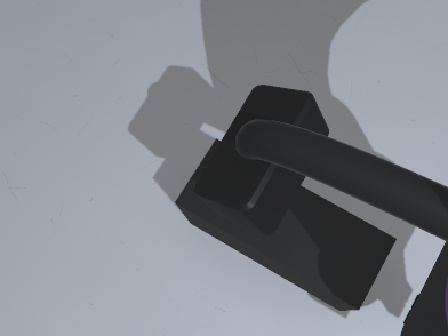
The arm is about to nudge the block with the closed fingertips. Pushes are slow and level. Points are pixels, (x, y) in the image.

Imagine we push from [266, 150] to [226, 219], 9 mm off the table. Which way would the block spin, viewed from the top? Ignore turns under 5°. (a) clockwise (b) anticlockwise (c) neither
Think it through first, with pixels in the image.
In the image, it goes mostly down.
The center of mass is at [281, 230]. Projected to the push's height, it's at [280, 236].
The push's line passes left of the center of mass.
Pushing down, left of the center of mass, turns it counterclockwise.
Answer: b
